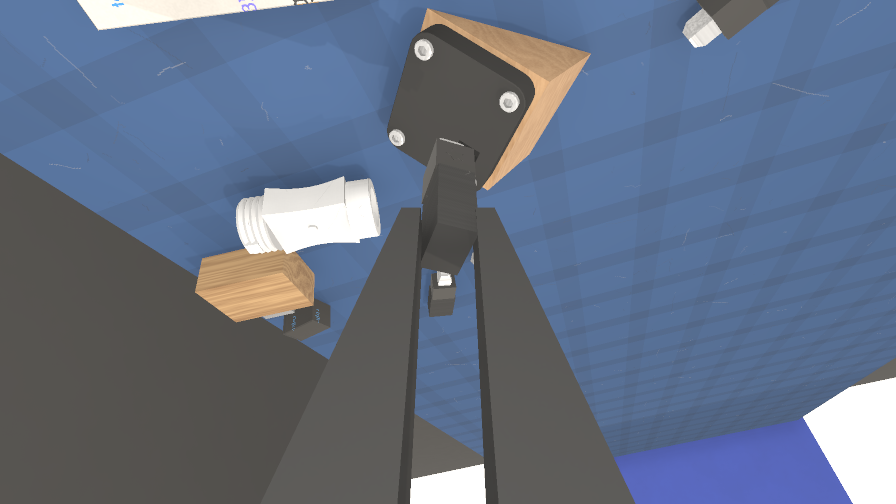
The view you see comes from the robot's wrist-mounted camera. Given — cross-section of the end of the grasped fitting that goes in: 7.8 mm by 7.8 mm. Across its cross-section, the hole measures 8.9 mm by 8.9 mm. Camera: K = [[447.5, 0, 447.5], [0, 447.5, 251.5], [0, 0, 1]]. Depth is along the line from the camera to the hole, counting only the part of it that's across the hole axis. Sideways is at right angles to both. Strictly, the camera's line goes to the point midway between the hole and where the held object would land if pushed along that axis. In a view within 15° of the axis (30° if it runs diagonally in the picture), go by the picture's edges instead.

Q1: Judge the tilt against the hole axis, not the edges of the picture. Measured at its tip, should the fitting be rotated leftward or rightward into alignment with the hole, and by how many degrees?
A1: Rightward, 22°
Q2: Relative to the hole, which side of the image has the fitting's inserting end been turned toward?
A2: Left
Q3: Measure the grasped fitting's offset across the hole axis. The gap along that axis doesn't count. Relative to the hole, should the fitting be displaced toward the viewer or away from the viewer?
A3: Away from the viewer
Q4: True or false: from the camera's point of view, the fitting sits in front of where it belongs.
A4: True
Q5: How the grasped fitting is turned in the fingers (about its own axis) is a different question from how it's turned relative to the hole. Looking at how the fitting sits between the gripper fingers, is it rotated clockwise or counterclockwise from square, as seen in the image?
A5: Clockwise
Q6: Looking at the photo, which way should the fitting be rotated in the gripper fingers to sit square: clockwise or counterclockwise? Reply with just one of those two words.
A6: counterclockwise
